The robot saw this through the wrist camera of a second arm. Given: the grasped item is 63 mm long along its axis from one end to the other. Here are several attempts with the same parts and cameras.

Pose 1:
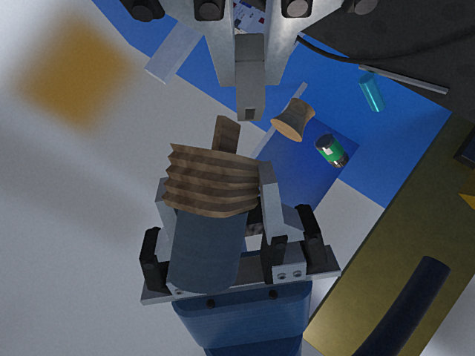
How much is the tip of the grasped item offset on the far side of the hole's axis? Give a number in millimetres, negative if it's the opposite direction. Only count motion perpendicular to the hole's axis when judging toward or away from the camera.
5.4
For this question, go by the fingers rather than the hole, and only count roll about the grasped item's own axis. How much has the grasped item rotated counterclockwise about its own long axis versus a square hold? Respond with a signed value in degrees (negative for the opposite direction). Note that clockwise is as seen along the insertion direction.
21
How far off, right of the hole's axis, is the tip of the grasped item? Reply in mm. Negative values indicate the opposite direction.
-7.6
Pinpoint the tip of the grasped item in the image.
(230, 120)
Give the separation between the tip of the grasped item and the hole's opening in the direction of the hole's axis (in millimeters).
0.8 mm

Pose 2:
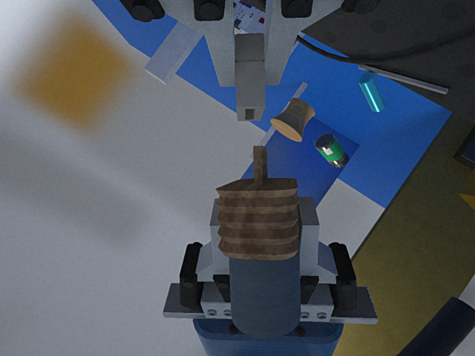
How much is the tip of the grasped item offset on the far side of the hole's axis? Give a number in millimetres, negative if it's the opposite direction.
-0.6
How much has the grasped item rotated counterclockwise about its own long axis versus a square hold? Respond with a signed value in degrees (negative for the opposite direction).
6
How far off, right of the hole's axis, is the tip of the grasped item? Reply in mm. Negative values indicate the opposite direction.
3.7
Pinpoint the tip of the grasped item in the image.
(260, 146)
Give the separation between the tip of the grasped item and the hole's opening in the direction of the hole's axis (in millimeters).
12.1 mm

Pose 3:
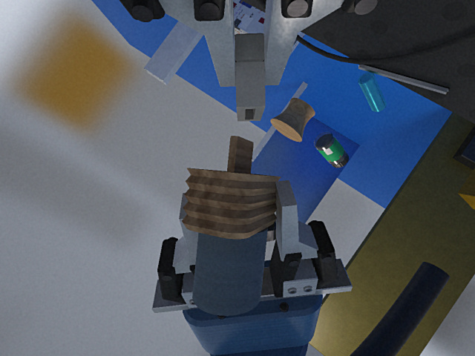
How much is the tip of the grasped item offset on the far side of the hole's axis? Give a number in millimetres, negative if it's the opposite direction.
6.4
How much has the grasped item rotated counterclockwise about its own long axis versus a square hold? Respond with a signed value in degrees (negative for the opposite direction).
23
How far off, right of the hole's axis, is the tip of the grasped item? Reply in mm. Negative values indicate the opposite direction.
-2.8
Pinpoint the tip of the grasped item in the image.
(242, 139)
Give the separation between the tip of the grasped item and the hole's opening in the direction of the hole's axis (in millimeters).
8.2 mm

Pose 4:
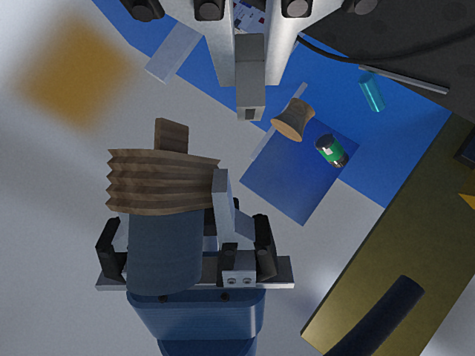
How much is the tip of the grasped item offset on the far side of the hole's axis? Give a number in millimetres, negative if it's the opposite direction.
10.9
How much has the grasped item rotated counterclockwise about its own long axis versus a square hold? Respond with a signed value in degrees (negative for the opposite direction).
24
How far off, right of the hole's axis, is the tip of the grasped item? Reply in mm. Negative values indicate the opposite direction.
-29.5
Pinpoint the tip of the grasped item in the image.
(173, 122)
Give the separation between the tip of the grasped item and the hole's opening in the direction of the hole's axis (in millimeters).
0.6 mm
